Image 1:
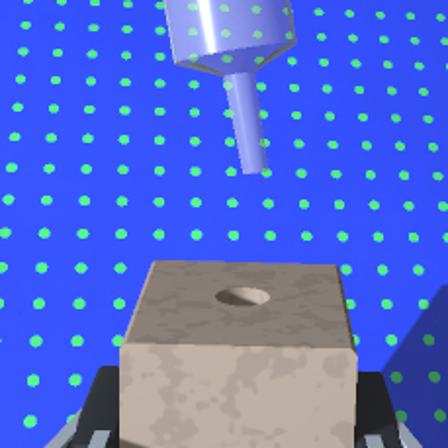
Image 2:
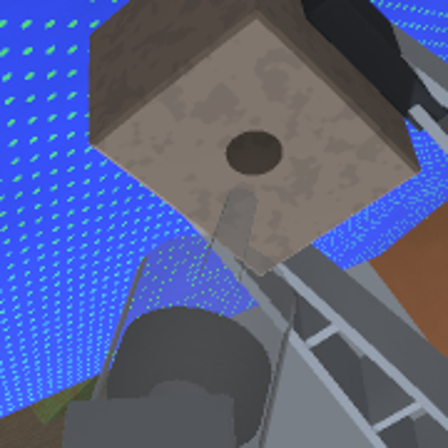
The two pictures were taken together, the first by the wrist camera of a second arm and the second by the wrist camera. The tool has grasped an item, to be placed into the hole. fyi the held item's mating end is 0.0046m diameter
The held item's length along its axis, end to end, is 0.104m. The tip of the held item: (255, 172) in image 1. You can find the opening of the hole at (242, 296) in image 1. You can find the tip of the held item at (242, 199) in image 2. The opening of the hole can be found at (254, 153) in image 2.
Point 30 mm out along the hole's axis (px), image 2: (277, 305)
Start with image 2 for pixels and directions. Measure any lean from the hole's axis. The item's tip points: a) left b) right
b
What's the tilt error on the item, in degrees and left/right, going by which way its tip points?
15° right
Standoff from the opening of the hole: 16.9 mm
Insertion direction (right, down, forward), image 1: [-0.03, 0.98, 0.18]
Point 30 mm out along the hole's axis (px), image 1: (247, 89)
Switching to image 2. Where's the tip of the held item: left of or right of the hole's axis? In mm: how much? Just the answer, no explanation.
2.4 mm left
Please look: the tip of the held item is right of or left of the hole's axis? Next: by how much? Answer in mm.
2.4 mm left
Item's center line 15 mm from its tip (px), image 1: (238, 71)
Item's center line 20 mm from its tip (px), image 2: (210, 311)
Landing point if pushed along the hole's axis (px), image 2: (231, 120)
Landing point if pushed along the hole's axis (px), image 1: (253, 282)
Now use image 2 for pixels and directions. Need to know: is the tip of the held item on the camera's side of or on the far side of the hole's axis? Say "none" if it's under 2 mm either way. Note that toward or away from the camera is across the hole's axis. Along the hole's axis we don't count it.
Camera's side
